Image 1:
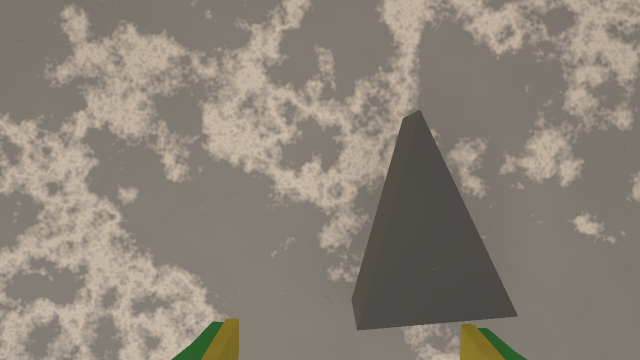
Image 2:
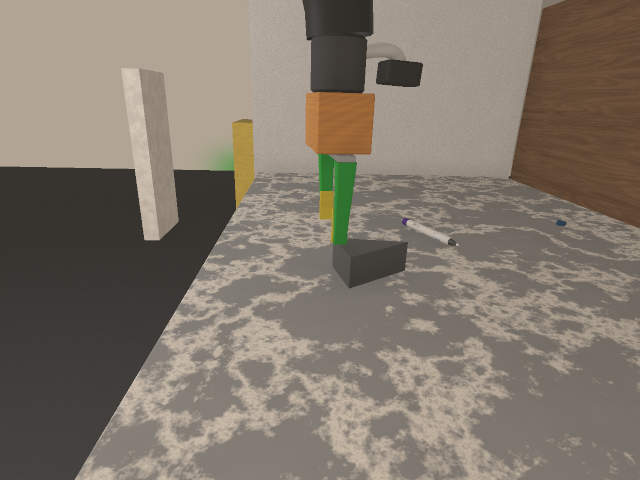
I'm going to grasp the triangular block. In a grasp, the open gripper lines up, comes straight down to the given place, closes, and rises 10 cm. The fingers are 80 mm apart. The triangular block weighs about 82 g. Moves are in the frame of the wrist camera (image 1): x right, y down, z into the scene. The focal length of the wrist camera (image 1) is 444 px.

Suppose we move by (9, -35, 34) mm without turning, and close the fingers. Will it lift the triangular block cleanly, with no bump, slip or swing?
No
